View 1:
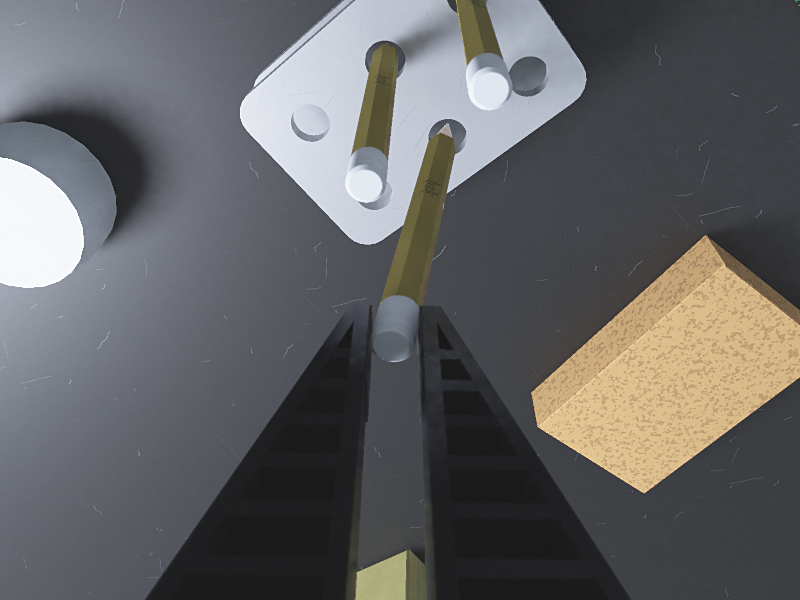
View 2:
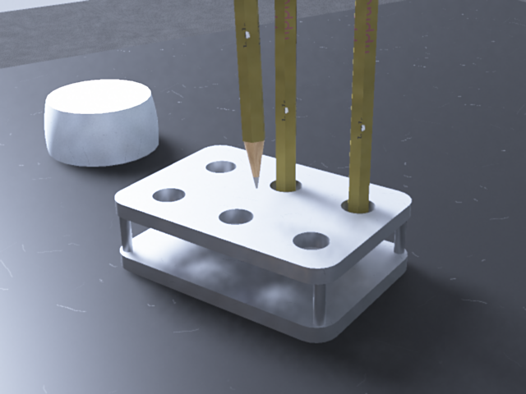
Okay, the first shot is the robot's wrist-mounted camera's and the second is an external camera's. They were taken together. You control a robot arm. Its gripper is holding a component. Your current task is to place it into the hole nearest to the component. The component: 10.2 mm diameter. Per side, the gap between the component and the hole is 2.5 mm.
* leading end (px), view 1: [447, 124]
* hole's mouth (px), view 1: [447, 137]
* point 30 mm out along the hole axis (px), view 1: [449, 167]
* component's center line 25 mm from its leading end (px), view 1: [441, 150]
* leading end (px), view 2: [256, 188]
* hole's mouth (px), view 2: [236, 216]
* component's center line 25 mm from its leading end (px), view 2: [253, 131]
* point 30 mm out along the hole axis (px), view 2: [234, 151]
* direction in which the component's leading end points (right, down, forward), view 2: [0.05, 0.94, 0.34]
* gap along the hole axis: 11.8 mm
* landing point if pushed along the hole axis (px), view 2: [257, 213]
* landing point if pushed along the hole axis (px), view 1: [446, 114]
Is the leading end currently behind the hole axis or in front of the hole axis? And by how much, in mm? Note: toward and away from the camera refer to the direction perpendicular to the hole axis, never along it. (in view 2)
behind, 2.9 mm
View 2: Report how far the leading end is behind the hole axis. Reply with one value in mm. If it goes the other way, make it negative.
+2.9
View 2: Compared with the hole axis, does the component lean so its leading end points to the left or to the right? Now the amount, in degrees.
right, 2.0°
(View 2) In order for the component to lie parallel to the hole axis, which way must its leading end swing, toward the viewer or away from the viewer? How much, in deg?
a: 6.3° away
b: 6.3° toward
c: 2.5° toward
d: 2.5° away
a
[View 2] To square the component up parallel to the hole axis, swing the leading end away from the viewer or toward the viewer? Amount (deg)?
away, 6.3°
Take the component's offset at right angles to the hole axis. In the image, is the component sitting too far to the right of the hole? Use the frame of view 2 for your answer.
Yes
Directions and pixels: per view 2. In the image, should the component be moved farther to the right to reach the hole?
No
